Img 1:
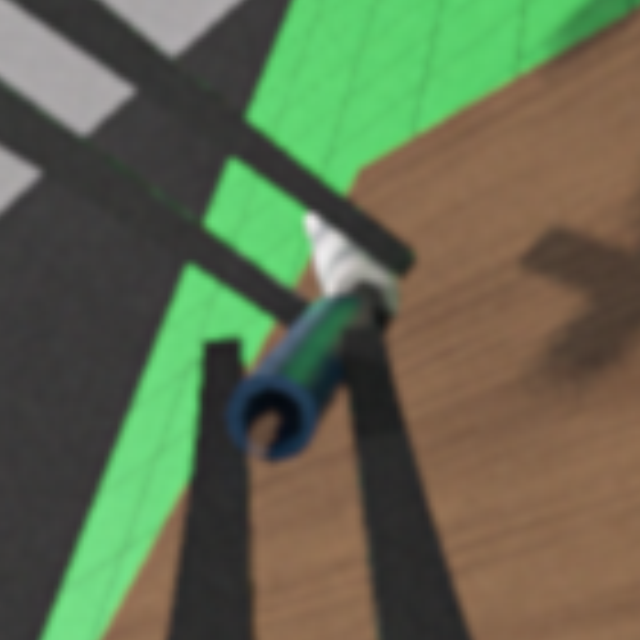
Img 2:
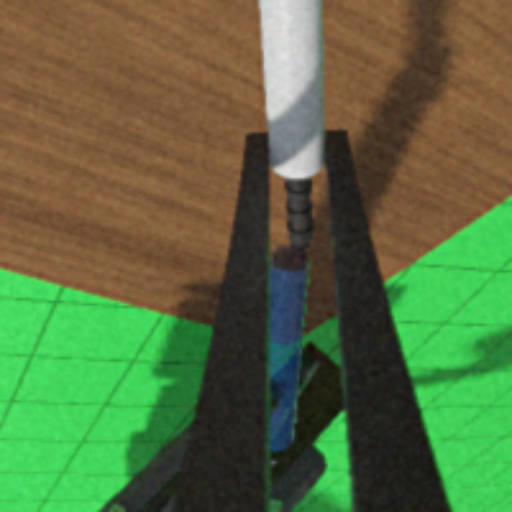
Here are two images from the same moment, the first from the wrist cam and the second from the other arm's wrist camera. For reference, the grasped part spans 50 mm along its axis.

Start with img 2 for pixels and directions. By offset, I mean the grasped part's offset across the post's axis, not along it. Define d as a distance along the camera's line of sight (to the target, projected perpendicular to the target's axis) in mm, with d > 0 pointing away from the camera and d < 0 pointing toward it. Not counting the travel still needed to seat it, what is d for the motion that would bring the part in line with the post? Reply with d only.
3
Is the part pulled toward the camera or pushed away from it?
pulled
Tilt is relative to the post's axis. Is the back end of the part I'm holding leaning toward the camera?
Yes.
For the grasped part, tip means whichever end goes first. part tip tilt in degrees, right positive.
5
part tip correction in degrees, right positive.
-5
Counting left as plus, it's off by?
2 mm
